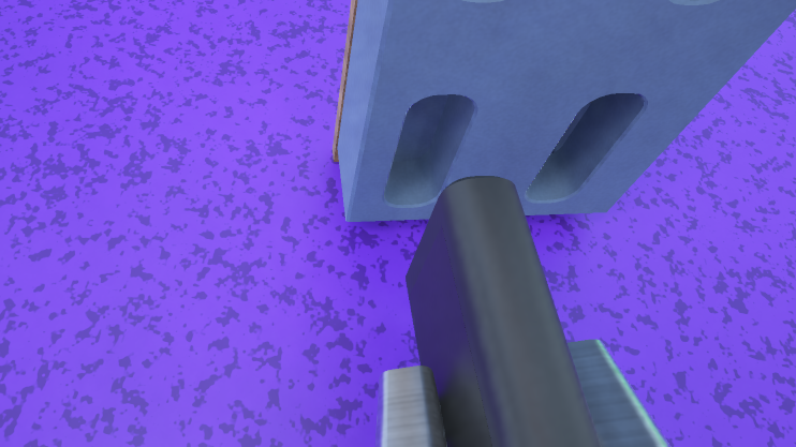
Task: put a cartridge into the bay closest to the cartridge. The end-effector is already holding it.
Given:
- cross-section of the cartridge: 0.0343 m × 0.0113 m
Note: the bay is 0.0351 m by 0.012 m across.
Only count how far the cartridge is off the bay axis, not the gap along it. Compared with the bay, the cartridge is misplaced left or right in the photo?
Right
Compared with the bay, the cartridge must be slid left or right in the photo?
Left
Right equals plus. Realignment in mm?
-1.8 mm
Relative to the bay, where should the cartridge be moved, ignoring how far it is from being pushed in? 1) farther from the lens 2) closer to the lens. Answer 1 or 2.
1
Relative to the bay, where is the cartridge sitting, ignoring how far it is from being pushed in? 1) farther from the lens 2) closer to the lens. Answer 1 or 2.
2
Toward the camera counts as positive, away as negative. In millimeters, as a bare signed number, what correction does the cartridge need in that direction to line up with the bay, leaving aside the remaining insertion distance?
-6.5
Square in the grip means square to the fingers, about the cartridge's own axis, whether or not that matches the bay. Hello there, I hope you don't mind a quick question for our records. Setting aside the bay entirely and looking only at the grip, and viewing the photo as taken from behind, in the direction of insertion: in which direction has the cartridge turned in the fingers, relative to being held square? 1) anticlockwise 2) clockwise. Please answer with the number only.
2
